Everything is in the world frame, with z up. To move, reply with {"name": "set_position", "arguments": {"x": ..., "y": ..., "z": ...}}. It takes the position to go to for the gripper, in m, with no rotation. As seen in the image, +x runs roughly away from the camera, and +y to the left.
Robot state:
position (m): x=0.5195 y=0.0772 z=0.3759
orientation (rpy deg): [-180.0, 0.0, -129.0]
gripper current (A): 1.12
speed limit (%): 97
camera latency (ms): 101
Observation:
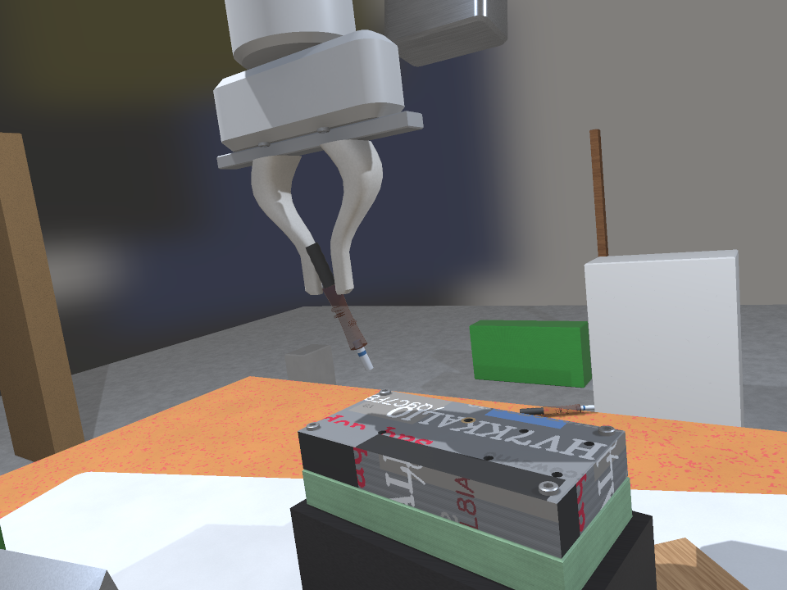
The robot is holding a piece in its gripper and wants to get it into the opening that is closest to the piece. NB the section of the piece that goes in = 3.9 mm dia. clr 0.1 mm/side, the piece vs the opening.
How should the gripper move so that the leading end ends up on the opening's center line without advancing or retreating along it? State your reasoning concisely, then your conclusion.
Now at x=0.5195 y=0.0772 z=0.3759
Move by x=-0.0017 y=-0.0019 z=0.0000
x: 0.5195 - 0.0017 = 0.5178
y: 0.0772 - 0.0019 = 0.0753
z: 0.3759 + 0.0000 = 0.3759
Answer: {"name": "set_position", "arguments": {"x": 0.5178, "y": 0.0753, "z": 0.3759}}

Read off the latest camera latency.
101 ms
